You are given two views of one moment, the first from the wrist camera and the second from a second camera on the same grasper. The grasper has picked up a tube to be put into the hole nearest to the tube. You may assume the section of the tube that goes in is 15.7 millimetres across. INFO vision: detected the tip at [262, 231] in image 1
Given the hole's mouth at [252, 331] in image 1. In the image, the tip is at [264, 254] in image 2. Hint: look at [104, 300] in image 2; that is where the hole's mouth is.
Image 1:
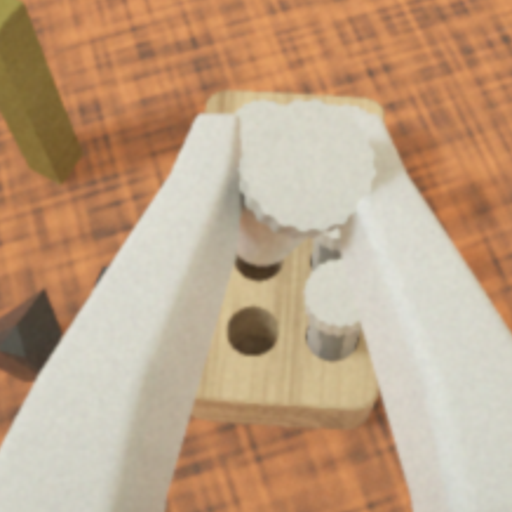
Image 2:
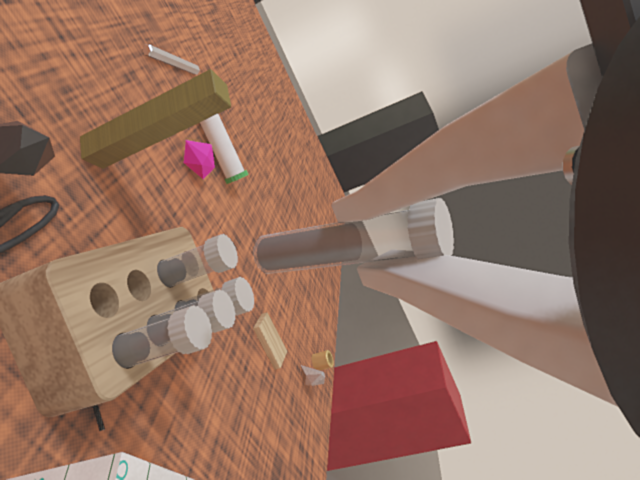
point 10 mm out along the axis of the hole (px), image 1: [251, 321]
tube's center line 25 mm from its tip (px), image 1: [273, 214]
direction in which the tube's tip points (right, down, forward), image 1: [-0.12, 0.22, 0.97]
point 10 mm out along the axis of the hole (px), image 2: [121, 293]
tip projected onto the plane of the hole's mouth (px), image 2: [106, 311]
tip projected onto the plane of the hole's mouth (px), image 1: [268, 338]
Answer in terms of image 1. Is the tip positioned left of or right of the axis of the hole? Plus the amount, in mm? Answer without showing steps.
4.7 mm right
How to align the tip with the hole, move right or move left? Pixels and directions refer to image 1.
left
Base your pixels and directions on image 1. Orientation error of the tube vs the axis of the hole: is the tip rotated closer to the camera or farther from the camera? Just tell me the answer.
farther
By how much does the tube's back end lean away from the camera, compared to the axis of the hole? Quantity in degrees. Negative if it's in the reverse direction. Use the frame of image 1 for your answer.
-17
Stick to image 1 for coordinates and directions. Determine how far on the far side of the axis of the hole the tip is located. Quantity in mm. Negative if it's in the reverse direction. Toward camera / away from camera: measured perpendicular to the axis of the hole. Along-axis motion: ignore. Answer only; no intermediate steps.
-2.9
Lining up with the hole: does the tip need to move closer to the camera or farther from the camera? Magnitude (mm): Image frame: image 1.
2.9 mm farther
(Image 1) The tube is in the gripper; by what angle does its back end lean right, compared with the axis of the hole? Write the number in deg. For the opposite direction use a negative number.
5
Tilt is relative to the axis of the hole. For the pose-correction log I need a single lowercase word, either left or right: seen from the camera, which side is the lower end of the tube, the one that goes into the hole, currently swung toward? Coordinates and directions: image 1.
left
